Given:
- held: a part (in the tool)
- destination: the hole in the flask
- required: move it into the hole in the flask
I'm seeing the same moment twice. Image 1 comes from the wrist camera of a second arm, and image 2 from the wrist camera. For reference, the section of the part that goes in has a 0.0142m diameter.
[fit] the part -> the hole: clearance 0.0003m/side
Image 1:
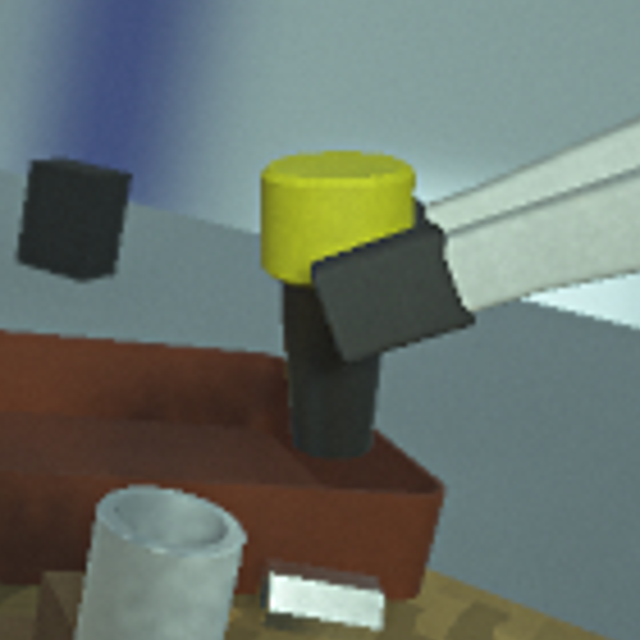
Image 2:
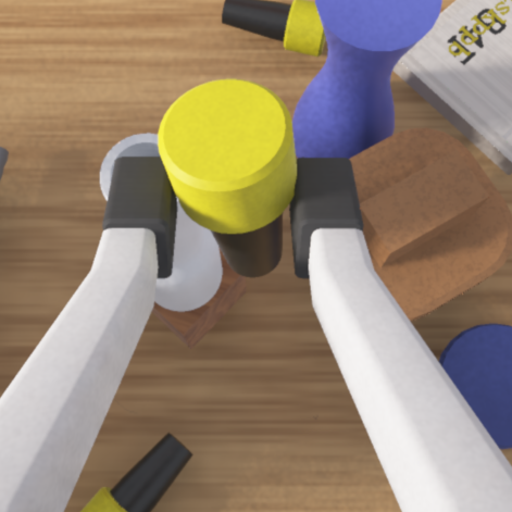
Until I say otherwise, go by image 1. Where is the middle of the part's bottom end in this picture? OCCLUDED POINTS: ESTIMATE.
x=331, y=442
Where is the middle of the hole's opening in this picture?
x=171, y=518
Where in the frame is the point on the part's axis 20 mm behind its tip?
x=333, y=310
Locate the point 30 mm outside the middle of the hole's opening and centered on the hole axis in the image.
x=212, y=298
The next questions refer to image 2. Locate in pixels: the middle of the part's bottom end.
x=253, y=251
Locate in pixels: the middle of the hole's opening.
x=145, y=174
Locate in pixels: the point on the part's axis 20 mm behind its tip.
x=241, y=200
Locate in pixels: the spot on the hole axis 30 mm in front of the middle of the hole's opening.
x=120, y=110
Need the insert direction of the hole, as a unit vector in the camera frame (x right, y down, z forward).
[0.00, 0.29, 0.96]
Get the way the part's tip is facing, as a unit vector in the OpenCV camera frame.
[0.11, 0.45, 0.89]
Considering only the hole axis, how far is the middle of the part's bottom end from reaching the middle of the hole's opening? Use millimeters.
7.3 mm
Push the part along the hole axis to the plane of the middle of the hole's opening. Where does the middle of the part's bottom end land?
x=253, y=261
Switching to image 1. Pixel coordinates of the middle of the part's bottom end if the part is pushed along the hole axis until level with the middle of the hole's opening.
x=320, y=488
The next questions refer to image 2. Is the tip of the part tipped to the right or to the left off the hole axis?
right
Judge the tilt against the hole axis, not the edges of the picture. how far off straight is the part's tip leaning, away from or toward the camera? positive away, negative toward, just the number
-12°
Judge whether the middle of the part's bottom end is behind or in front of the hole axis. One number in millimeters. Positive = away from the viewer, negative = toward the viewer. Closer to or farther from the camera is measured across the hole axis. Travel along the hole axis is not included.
-23.6
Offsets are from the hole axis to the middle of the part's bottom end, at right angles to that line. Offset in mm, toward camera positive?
23.6 mm
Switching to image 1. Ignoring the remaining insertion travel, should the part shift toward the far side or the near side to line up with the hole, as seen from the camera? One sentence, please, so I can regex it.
It should shift toward the near side.
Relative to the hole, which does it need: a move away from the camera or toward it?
toward
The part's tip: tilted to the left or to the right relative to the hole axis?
right
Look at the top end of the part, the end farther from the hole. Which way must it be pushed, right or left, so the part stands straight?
Right
